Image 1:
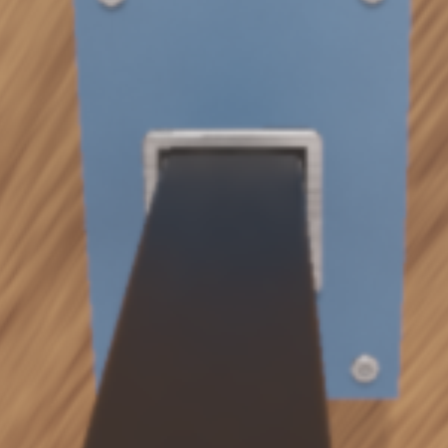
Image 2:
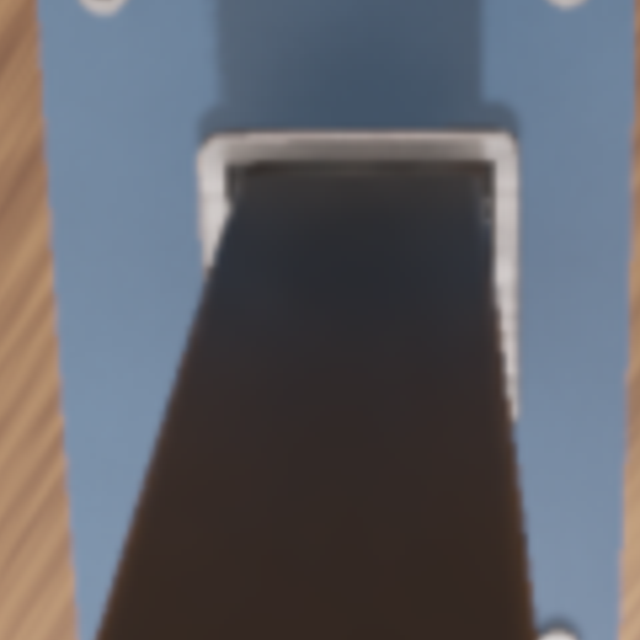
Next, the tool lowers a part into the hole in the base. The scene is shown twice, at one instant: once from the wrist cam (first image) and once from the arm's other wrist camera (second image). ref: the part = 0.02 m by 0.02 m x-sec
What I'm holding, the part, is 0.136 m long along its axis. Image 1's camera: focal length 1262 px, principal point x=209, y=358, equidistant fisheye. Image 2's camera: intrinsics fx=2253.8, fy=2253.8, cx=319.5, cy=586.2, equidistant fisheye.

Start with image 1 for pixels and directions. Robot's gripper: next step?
It's lined up and straight, so push it straight in.
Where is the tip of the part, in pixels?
x=232, y=222
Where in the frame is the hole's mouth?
x=232, y=217
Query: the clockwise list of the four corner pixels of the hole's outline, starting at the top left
x=156, y=147, x=307, y=145, x=306, y=286, x=161, y=287
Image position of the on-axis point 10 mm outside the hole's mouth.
x=231, y=239
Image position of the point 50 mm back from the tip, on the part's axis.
x=221, y=365
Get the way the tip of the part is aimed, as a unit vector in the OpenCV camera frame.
[0.04, -0.41, 0.91]
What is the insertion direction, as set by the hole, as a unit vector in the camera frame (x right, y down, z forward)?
[0.04, -0.41, 0.91]
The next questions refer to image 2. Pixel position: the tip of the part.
x=360, y=296
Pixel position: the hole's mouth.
x=361, y=289
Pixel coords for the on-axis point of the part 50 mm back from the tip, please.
x=341, y=539
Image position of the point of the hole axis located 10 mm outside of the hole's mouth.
x=358, y=326
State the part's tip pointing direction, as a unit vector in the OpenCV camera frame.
[0.04, -0.41, 0.91]
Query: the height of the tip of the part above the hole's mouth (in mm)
2.0 mm
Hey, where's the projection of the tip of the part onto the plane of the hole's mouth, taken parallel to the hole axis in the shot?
x=361, y=289
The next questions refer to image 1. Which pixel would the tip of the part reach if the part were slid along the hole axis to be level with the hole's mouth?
x=232, y=217
